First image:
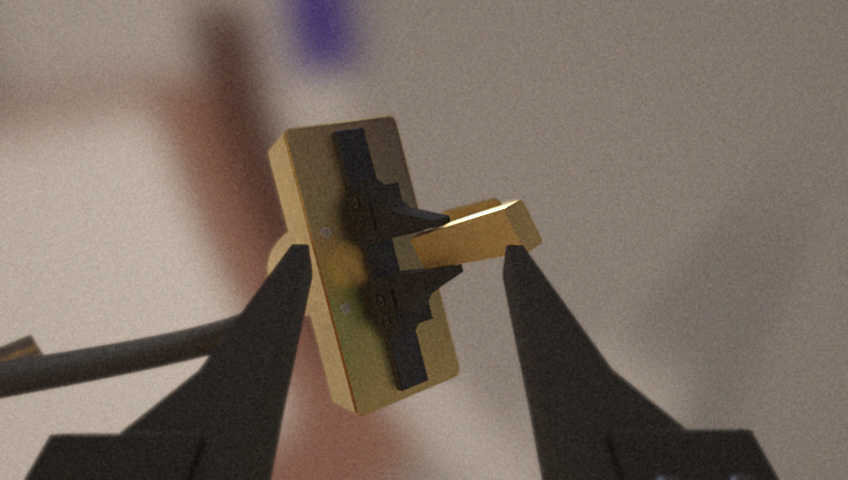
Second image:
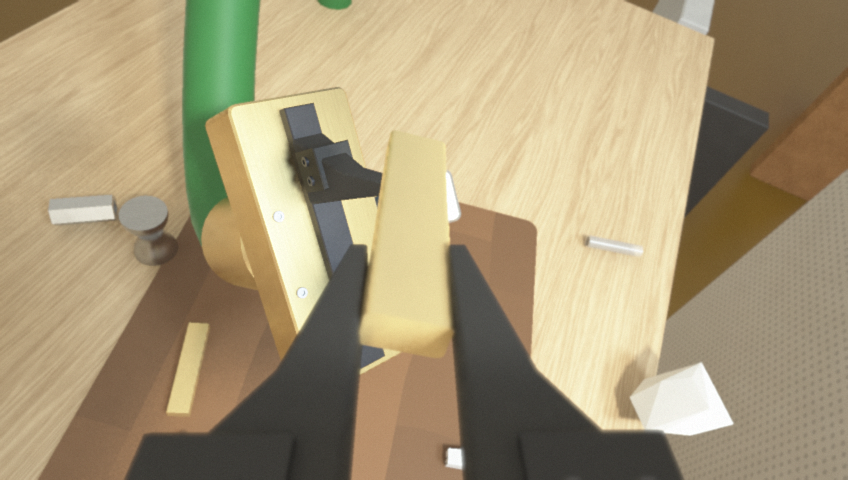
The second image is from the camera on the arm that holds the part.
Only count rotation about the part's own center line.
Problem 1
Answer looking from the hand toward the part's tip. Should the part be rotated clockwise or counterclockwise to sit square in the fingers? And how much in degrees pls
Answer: counterclockwise, 13 degrees
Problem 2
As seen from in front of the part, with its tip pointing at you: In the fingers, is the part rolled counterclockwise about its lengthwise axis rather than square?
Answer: yes
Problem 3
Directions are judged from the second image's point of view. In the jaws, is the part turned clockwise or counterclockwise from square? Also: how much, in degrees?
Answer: clockwise, 13 degrees
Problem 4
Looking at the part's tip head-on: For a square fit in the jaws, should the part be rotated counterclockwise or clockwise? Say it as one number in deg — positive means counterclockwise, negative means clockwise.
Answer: -13
